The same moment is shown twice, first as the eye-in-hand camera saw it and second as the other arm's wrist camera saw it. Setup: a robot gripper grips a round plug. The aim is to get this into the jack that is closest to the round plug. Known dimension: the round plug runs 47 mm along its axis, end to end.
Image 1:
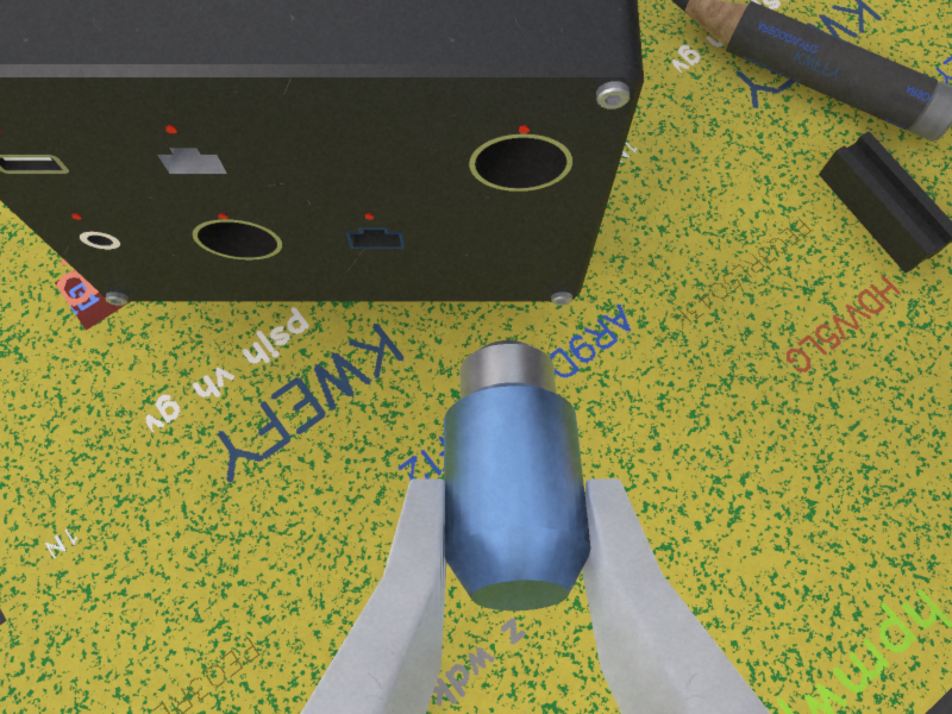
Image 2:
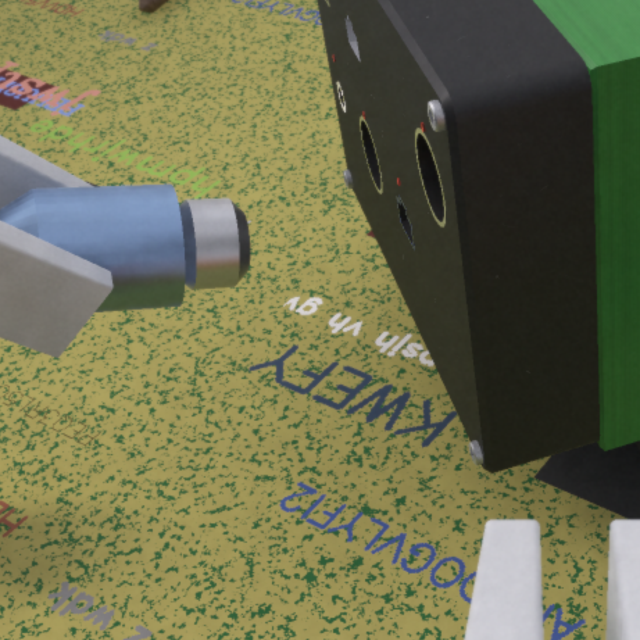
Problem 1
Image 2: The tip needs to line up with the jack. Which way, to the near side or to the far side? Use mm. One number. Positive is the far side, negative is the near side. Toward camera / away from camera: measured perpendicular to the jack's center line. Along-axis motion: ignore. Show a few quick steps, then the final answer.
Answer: Image 2: tip at (243, 242), jack at (430, 177)
Image 1: tip at (506, 358), jack at (520, 164)
Let g be the gap along the axis, d the offset away from image 2's camera, and s the offset downward in image 2
s ≈ 3.5 mm
In image 2 it looks 40.7 mm out along the axis: 0.98 g + 0.18 d = 40.7
In image 1 it looks -3.7 mm across the axis (right is positive): -0.86 d + 0.51 s = -3.7
Solving: g = 40.4 mm, d = 6.4 mm
Answer: -6.4

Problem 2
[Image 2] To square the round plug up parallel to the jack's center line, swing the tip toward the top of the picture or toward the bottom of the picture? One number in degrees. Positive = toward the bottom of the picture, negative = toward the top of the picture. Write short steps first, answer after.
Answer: Tip at (243, 242)
30 mm back along its center line: (91, 249)
If it were straight, that would be at (97, 278)
The difference has a component of 29.2 px toward the top of the picture
At about 5.06 px/mm, that's 29.2 / 5.06 = 5.8 mm
Its tail end leans asin(5.8 / 30) = 11° that way, so its tip points toward the bottom of the picture
Answer: -11

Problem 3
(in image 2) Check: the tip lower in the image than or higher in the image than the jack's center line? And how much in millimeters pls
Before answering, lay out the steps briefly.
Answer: Tip at (243, 242), jack at (430, 177)
Gap along the axis ≈ 40.2 mm
Pushed straight in, it lands at (429, 195)
Its miss has a component of 16.9 px toward the bottom of the picture
Scale that way ≈ 4.77 px/mm
Offset = 16.9 / 4.77 = 3.5 mm
Answer: Lower, 3.5 mm

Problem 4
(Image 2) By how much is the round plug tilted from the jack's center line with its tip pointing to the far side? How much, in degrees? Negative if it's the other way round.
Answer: 10
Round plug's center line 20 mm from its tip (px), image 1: (511, 449)
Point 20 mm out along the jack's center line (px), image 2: (337, 200)
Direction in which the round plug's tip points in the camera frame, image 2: [0.92, -0.08, 0.39]
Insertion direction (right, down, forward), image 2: [0.94, -0.26, 0.22]
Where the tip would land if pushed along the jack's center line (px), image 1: (503, 181)
